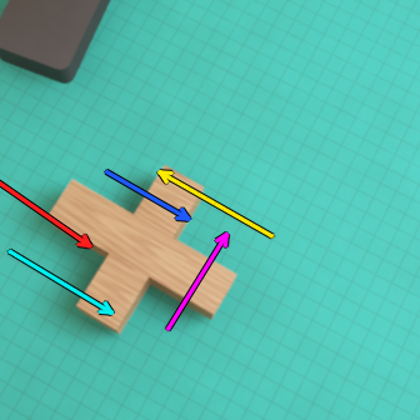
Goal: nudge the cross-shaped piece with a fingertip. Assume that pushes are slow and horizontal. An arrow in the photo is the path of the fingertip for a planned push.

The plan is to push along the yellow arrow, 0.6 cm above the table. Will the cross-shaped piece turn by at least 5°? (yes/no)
yes
